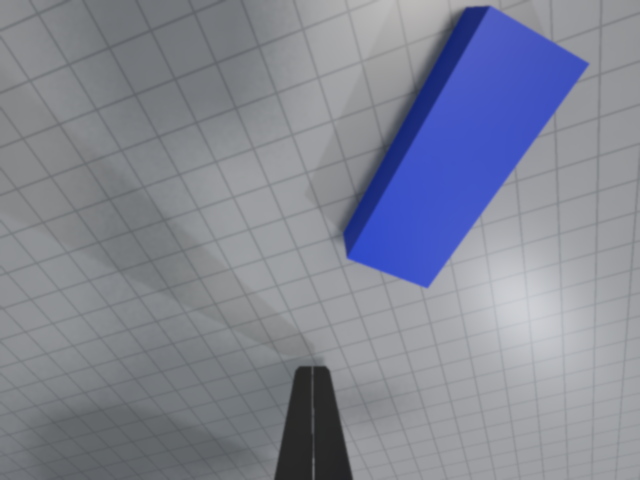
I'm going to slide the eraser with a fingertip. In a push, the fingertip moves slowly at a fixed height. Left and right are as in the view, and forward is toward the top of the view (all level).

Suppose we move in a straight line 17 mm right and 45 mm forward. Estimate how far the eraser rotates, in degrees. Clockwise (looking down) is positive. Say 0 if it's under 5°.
0
